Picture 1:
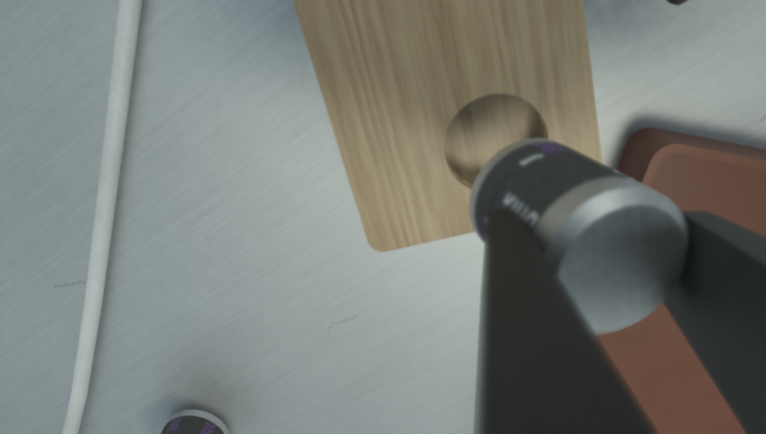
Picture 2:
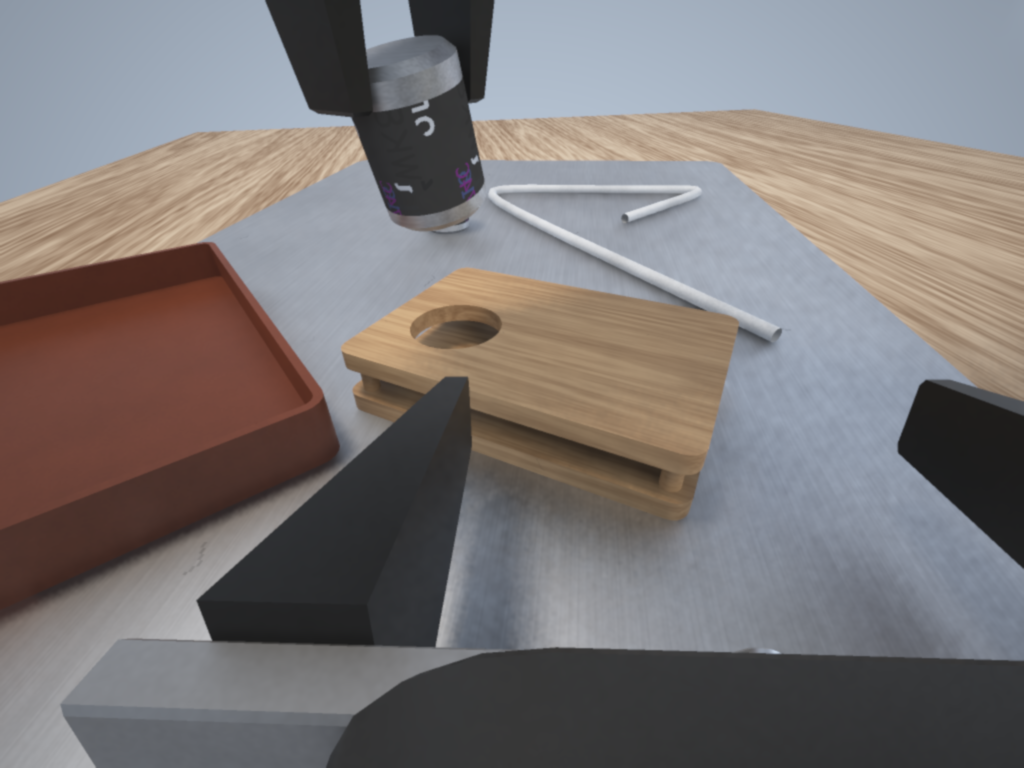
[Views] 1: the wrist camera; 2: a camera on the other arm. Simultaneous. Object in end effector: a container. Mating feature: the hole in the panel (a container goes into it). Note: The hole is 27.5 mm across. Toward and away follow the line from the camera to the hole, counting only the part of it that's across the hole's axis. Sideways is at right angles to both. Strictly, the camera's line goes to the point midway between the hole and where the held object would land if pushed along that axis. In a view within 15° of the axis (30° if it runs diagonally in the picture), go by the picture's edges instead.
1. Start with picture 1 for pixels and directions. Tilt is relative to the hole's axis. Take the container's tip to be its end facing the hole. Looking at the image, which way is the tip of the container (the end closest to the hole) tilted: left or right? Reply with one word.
left
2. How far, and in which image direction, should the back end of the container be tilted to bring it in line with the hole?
13° to the left
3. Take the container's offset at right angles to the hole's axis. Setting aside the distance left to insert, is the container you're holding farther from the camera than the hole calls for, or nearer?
Farther
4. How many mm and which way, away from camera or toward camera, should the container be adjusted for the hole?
1.1 mm toward the camera.
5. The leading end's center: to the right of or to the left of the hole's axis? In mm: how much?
right, 0.2 mm
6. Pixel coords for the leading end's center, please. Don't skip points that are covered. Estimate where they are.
(523, 195)
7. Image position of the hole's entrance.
(495, 145)
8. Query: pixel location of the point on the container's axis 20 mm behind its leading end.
(573, 233)
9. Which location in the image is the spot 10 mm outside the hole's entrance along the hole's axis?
(501, 157)
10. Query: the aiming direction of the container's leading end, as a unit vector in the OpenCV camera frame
[-0.21, -0.37, 0.91]
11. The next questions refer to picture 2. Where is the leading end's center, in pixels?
(439, 209)
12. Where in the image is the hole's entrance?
(456, 325)
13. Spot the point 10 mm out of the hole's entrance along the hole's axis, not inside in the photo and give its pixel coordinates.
(453, 294)
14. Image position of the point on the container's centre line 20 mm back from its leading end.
(415, 126)
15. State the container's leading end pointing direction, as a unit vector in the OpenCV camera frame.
[0.17, 0.67, 0.73]
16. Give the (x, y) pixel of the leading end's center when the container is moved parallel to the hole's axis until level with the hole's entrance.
(452, 325)
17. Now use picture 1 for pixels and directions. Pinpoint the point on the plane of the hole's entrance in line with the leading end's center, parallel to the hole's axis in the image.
(498, 148)
